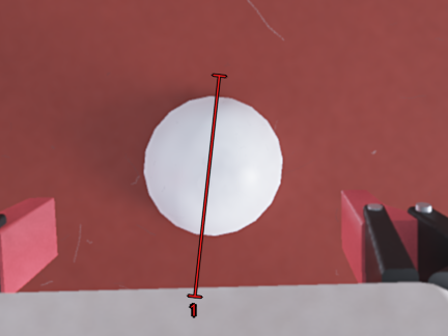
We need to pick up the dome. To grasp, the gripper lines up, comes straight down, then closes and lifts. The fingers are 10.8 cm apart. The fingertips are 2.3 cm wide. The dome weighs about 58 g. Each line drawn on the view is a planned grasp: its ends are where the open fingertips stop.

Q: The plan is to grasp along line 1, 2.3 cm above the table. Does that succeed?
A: No
